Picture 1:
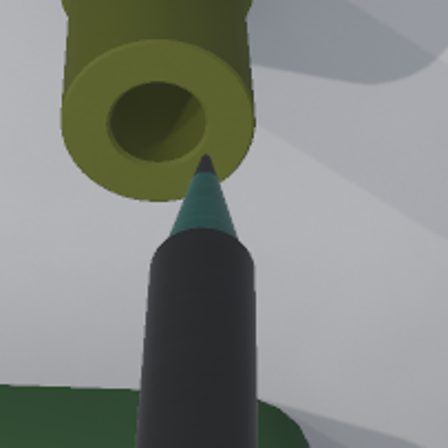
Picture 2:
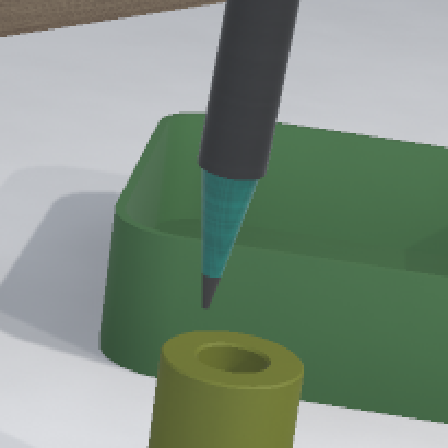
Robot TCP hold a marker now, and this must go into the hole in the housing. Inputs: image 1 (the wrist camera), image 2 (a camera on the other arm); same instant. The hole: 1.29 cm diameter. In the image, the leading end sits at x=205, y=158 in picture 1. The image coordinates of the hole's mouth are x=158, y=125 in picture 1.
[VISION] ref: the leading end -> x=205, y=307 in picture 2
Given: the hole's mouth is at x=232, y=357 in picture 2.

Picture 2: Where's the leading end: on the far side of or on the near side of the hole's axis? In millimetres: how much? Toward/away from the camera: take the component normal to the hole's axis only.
Near side, 1.0 mm

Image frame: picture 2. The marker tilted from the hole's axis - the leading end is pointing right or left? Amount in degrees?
Left, 3°

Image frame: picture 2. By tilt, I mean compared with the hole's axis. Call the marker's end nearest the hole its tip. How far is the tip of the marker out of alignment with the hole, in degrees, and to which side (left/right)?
3 degrees, left

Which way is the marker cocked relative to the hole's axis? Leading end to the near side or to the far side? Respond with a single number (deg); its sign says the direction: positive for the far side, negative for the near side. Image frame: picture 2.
6

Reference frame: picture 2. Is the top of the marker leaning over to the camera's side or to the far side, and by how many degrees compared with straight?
To the camera's side, 6 degrees.
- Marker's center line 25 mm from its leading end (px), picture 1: x=202, y=261
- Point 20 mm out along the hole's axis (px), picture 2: x=247, y=252
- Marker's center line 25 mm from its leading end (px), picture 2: x=229, y=179
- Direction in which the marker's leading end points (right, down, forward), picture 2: [-0.17, 0.93, 0.33]
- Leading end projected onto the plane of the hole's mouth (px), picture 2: x=199, y=354
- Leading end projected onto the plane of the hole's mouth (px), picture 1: x=203, y=120

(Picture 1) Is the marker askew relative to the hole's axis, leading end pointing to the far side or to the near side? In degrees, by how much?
Far side, 6°

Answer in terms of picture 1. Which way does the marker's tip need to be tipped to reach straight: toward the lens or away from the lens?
Toward the lens, by 6°.

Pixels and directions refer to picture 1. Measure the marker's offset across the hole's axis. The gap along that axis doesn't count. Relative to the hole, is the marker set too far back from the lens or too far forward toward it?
Too far forward toward the lens, 0.6 mm.
